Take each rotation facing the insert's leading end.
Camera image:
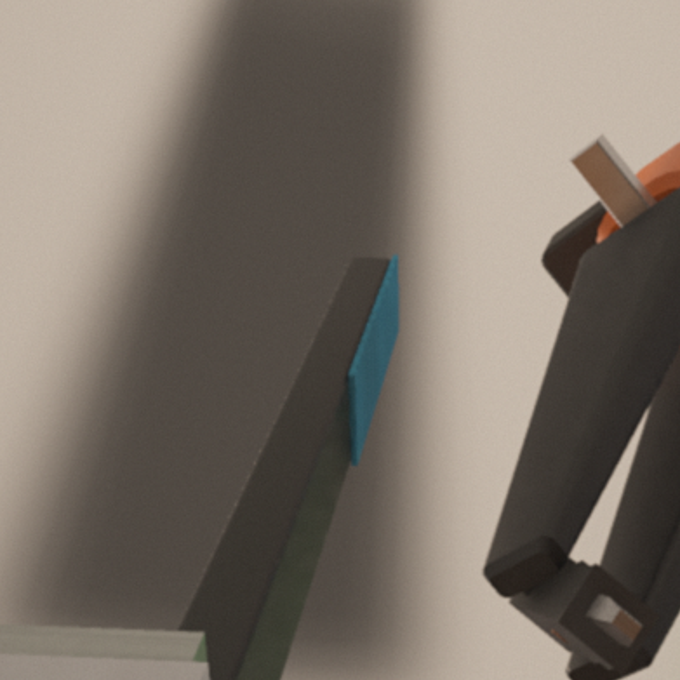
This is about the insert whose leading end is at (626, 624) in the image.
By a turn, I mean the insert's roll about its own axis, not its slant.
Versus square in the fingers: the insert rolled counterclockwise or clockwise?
counterclockwise
